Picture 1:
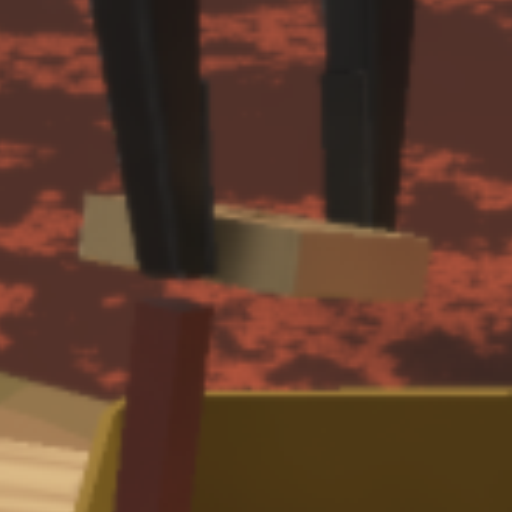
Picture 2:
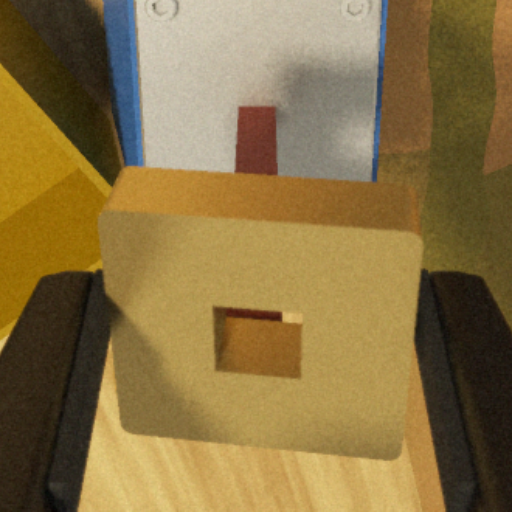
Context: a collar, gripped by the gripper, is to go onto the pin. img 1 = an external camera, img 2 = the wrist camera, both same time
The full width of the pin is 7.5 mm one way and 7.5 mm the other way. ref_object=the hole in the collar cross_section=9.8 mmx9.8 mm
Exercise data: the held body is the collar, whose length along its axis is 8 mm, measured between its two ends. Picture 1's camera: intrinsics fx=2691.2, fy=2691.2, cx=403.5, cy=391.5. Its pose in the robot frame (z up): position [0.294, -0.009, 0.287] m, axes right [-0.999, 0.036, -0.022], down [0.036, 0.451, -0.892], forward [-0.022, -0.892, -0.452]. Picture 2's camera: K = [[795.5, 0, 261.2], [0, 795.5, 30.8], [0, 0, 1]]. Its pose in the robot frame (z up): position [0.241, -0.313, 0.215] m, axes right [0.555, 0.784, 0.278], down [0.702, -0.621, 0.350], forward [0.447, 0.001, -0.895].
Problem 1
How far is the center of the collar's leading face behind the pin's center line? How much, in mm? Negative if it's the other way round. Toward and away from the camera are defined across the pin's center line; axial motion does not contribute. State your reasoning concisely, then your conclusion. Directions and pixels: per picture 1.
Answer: Picture 1: leading end at [253, 279], pin at [175, 303]
Picture 2: leading end at [265, 289], pin at [254, 338]
Let g be the gap along the axis, d the offset away from picture 1's camera, and s the offset to the right in picture 1
s ≈ 9.9 mm
In picture 1 it looks 4.3 mm out along the axis: 0.98 g + 0.21 d = 4.3
In picture 2 it looks 1.3 mm across the axis (right is positive): -0.81 d - 0.59 s = 1.3
Solving: g = 6.3 mm, d = -8.8 mm
So: -8.8
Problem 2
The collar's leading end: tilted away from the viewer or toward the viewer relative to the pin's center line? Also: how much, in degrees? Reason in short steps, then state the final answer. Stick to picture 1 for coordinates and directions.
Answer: If it were straight, the collar would be seen about 79° from end-on
It's seen about 86° from end-on
Its back end leans 86 - 79 = 7° away from the viewer, so its leading end points toward the viewer
So: toward, 7°
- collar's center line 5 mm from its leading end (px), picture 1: [258, 242]
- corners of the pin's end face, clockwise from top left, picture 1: [136, 300], [170, 295], [214, 306], [180, 312]
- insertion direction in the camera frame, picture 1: [-0.13, 0.96, 0.23]
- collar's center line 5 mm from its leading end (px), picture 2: [261, 320]
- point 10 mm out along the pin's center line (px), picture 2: [253, 397]
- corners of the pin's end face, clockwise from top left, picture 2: [225, 316], [282, 316], [282, 360], [226, 360]
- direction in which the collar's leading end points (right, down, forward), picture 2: [0.12, -0.42, 0.90]
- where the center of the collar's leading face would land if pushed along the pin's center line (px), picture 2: [265, 257]
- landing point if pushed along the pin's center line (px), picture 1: [247, 326]
